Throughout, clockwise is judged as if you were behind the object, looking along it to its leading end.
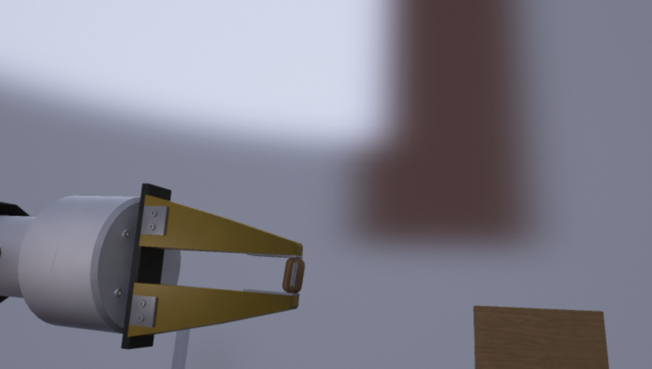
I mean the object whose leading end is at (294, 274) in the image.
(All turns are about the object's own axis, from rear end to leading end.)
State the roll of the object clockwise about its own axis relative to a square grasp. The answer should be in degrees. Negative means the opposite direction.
-4.5
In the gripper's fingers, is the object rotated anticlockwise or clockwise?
Anticlockwise
